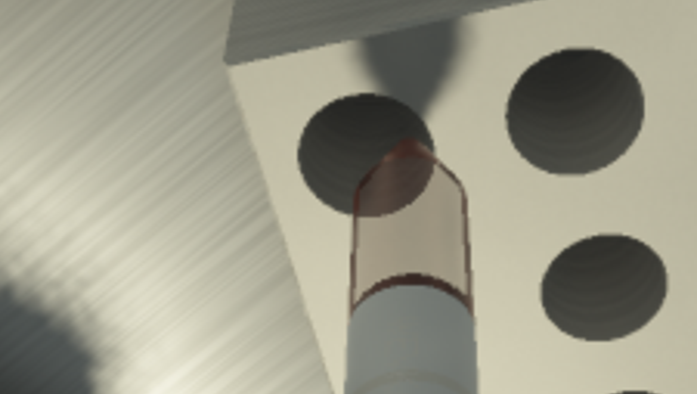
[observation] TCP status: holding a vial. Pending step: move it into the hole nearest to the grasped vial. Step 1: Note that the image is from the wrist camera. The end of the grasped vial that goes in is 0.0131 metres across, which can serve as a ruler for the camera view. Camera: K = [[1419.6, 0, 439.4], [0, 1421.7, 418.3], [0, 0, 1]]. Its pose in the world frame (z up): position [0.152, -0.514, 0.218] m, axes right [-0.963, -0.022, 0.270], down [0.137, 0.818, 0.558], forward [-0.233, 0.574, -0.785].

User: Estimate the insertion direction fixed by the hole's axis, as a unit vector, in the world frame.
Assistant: [-0.23, -0.06, -0.97]
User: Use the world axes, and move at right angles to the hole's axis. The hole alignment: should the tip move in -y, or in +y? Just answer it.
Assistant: +y
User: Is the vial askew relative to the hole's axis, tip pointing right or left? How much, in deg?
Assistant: Right, 1 degree
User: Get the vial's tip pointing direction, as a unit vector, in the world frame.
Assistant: [-0.25, -0.14, -0.96]
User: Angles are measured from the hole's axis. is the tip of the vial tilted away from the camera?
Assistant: no
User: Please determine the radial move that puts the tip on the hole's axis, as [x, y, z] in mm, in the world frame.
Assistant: [5.0, 2.5, -1.3]
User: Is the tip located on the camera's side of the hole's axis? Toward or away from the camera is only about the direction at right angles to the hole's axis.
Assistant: Yes
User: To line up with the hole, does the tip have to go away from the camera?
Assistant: Yes
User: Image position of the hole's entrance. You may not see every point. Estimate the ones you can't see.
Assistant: [366, 157]
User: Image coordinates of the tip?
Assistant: [410, 149]
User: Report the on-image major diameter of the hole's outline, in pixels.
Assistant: 138 px
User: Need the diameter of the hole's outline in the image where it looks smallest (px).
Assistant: 123 px
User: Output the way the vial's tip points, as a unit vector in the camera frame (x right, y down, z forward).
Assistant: [-0.02, -0.68, 0.73]
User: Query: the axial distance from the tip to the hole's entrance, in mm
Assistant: 2.9 mm
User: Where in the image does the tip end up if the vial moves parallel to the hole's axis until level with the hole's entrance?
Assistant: [409, 138]
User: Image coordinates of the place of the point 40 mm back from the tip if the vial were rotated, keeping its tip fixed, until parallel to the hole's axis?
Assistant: [419, 343]
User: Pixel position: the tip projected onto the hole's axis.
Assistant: [366, 168]
